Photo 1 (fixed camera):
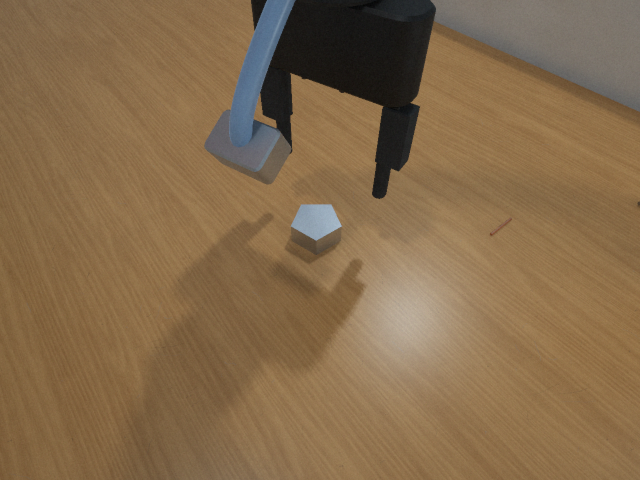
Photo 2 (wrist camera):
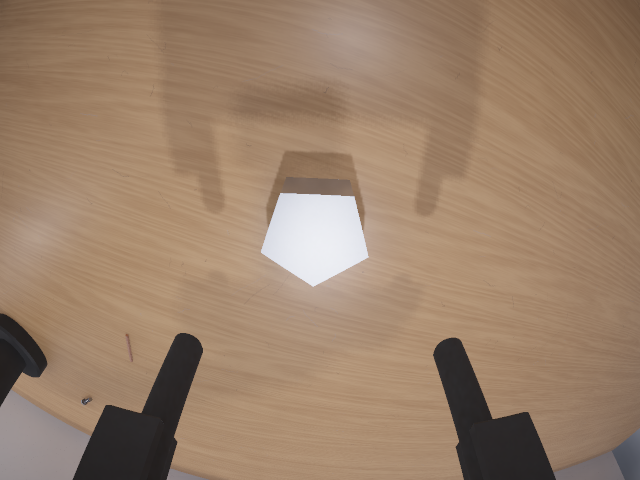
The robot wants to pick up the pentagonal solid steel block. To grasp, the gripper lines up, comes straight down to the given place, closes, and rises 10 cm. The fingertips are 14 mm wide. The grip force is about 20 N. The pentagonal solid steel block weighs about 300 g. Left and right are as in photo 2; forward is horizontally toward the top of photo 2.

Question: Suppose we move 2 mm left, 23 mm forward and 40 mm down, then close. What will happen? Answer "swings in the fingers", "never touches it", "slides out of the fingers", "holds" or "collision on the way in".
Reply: never touches it

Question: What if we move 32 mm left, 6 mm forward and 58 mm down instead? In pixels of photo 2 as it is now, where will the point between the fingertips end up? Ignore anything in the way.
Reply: [259, 259]

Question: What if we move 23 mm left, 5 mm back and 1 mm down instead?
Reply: [262, 357]
